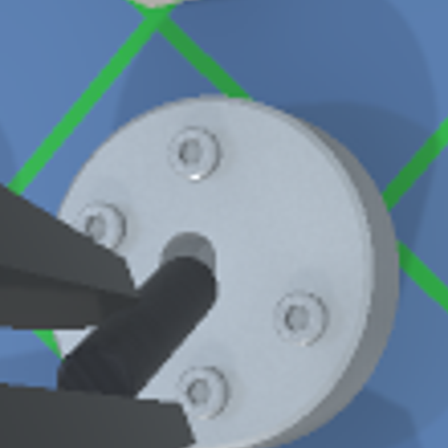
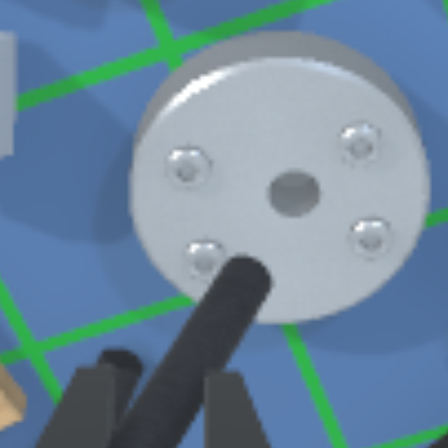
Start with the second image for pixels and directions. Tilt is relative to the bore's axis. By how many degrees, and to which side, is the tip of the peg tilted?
21° to the right
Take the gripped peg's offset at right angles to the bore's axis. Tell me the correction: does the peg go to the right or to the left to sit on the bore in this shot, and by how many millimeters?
To the right, 7 millimeters
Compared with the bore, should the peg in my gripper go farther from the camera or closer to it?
It should go closer to the camera.
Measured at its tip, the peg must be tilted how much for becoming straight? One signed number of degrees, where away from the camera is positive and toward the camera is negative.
+3°
